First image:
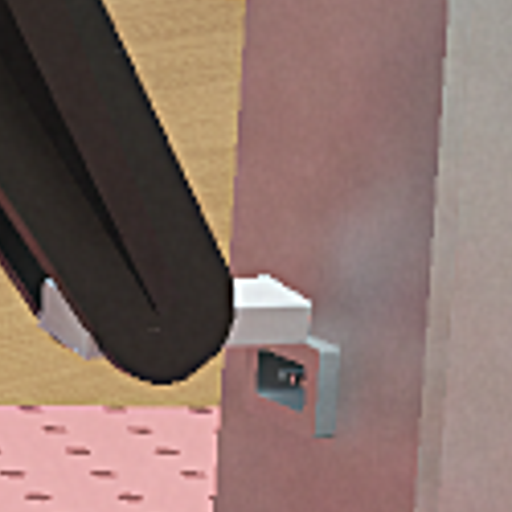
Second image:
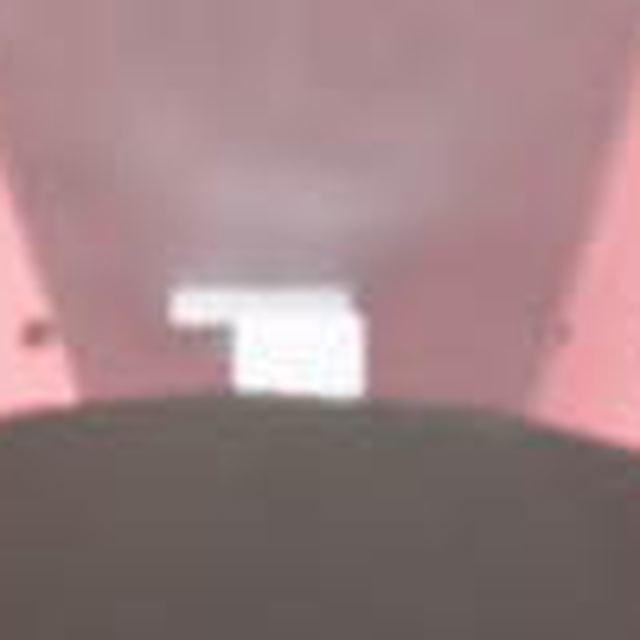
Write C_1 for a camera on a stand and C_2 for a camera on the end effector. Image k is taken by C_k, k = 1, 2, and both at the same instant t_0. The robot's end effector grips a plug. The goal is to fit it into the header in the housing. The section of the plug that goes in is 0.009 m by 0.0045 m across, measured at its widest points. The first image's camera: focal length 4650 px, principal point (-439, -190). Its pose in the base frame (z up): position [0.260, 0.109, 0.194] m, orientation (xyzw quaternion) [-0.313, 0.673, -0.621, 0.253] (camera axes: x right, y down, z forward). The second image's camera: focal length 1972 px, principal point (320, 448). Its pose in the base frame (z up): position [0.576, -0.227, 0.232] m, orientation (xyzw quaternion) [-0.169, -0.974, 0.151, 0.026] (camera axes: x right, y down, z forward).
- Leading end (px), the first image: (289, 309)
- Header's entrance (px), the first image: (280, 380)
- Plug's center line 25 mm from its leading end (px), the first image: (81, 318)
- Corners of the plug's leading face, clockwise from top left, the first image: (269, 275), (314, 303), (308, 344), (264, 316)
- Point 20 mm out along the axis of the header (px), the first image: (116, 388)
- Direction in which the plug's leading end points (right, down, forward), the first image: [0.92, 0.00, 0.39]
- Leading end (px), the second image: (296, 322)
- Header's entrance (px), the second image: (262, 345)
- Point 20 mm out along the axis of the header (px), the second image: (260, 595)
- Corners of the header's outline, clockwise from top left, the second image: (199, 333), (324, 333), (324, 356), (203, 356)
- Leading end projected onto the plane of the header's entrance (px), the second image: (296, 305)
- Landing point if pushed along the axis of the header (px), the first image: (299, 309)
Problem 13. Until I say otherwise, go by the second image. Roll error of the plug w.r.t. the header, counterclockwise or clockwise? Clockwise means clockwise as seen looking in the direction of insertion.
Clockwise
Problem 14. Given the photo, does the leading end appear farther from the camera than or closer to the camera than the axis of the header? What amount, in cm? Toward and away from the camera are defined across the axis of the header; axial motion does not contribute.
Closer, 0.83 cm
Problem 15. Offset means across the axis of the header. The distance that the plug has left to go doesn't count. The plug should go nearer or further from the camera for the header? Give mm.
Further, 8.3 mm.
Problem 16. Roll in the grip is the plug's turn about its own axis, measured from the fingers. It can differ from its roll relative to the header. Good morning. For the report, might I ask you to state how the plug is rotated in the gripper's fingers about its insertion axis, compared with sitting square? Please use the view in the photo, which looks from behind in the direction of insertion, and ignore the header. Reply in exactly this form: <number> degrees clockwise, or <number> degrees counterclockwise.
6.8 degrees clockwise
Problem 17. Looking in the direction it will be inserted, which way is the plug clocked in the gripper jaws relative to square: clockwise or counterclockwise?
Clockwise
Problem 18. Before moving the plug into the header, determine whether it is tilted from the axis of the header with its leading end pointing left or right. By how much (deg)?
0.0°
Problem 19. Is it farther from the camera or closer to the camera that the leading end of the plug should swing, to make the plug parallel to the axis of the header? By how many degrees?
0.0°
